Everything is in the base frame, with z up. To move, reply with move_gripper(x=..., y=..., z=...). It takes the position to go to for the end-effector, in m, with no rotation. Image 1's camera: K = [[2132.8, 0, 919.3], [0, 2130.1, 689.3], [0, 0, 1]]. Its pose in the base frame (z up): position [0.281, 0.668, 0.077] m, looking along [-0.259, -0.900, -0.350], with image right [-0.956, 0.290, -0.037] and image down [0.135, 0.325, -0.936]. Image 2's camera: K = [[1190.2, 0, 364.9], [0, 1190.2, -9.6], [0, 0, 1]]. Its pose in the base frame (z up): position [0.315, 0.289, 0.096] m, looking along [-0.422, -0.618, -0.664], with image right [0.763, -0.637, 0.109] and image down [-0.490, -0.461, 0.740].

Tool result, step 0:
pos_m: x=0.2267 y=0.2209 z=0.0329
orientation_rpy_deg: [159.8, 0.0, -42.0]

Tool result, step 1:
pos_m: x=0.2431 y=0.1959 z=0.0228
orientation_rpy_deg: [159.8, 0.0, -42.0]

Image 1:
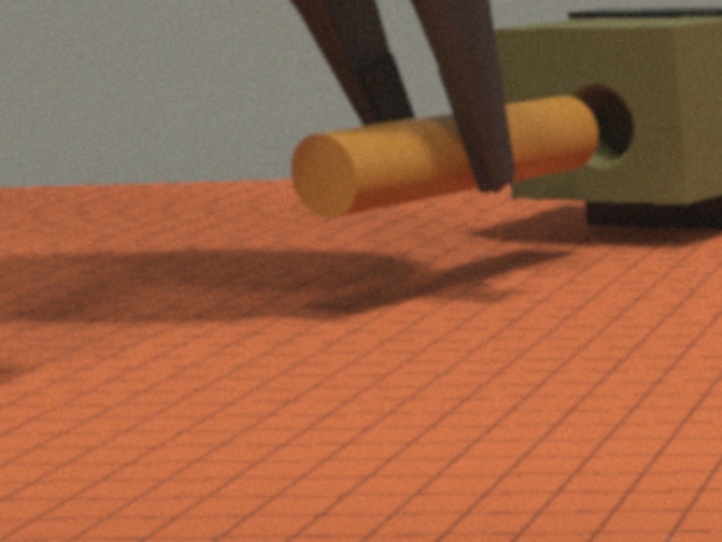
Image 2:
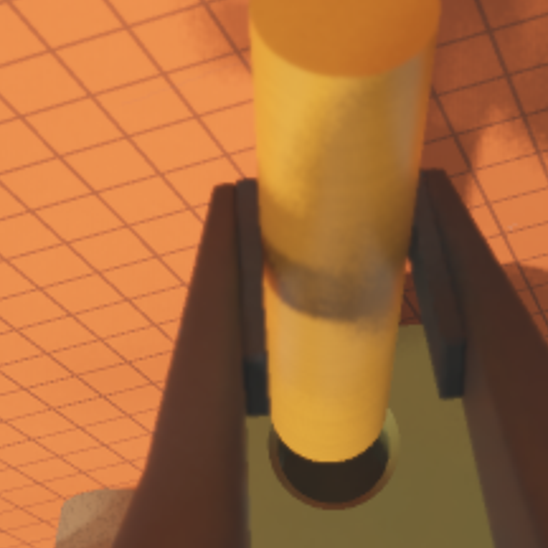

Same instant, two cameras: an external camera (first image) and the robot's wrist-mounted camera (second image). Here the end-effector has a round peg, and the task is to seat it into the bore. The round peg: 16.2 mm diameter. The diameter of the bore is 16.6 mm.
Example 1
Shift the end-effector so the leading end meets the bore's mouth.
move_gripper(x=0.2340, y=0.1844, z=0.0226)

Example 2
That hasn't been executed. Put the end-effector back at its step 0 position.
move_gripper(x=0.2267, y=0.2209, z=0.0329)
